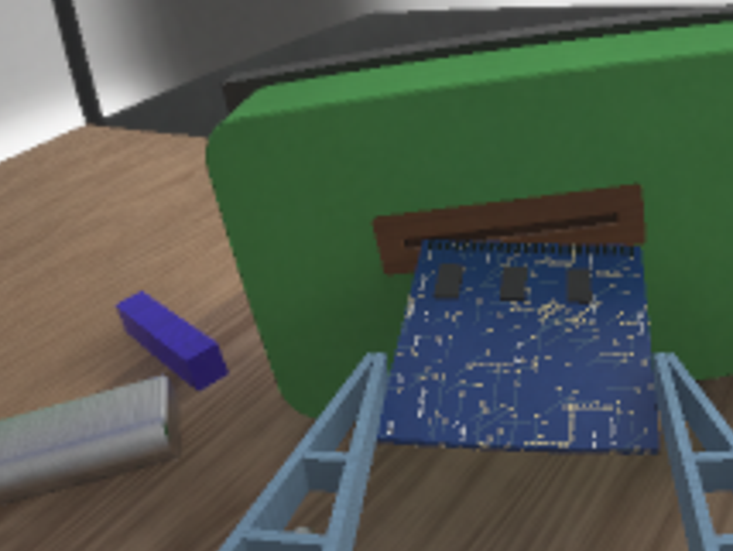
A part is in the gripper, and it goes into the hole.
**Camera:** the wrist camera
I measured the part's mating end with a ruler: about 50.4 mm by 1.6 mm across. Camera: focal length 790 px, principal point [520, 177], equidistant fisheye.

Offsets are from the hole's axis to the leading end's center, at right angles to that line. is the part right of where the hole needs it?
yes

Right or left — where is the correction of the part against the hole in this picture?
Left

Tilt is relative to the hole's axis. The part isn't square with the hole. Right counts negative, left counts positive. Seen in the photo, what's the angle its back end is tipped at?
3°

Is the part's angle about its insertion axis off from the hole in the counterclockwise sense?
No.

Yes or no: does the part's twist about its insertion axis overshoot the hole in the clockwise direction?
Yes

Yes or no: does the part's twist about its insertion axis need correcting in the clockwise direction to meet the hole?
No

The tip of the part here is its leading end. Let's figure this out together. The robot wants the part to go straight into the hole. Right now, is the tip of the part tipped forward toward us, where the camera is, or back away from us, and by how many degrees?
Forward toward us, 11 degrees.

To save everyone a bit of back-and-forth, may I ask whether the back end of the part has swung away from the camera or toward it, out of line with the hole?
Away
